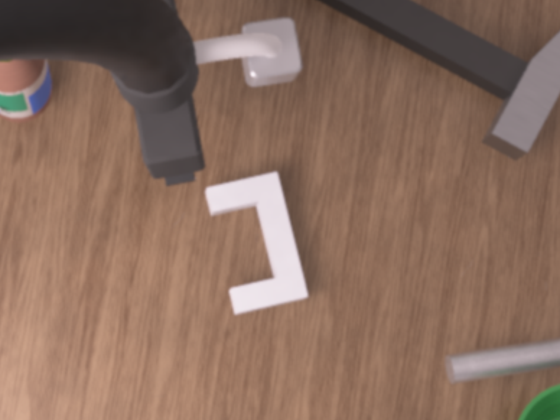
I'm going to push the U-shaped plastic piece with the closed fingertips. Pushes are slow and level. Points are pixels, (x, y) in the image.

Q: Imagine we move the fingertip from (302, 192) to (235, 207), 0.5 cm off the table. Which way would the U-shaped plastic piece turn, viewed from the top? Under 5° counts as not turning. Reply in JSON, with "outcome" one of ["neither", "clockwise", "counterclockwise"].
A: {"outcome": "counterclockwise"}
